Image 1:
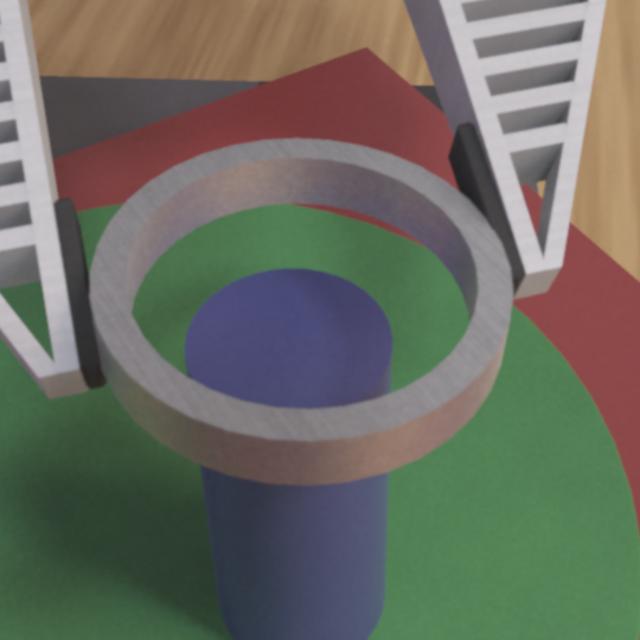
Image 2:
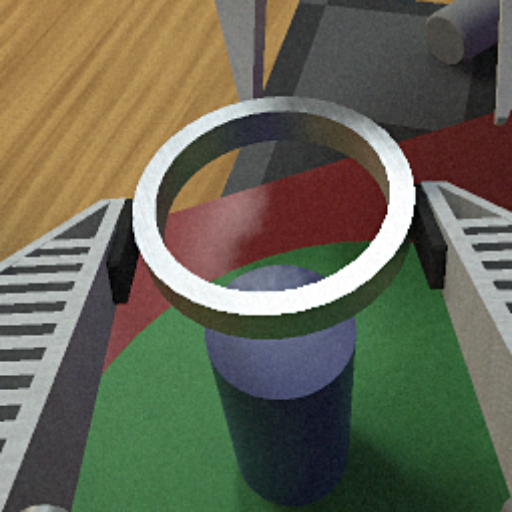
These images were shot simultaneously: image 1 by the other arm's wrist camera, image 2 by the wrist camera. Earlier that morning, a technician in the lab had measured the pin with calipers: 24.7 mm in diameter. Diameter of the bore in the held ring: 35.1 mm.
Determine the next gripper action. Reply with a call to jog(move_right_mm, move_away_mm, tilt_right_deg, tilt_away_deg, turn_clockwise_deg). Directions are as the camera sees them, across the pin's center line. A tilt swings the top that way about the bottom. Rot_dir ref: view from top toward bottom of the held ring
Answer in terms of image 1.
jog(-1.5, 10.4, -3, 1, 0)
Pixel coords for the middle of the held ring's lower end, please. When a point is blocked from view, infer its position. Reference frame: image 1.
[301, 316]
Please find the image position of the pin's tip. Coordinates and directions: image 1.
[288, 340]
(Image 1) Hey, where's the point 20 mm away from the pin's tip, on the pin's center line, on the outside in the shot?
[282, 214]
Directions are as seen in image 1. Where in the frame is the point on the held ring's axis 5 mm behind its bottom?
[302, 282]
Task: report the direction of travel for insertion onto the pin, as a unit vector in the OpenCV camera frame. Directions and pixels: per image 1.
[0.01, 0.76, 0.64]
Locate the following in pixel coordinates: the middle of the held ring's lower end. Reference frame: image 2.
[275, 221]
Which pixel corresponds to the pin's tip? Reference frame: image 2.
[279, 328]
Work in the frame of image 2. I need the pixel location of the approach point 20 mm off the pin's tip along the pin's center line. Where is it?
[273, 259]
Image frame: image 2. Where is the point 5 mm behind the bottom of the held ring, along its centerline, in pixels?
[271, 200]
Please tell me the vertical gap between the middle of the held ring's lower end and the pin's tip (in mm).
15 mm
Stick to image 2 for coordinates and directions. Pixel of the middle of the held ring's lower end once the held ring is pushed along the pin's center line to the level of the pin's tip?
[279, 273]
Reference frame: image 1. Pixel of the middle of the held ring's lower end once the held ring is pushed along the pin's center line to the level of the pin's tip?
[305, 409]
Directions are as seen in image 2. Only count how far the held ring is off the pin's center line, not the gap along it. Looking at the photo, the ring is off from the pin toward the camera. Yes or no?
No
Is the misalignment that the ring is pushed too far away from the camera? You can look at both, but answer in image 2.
Yes
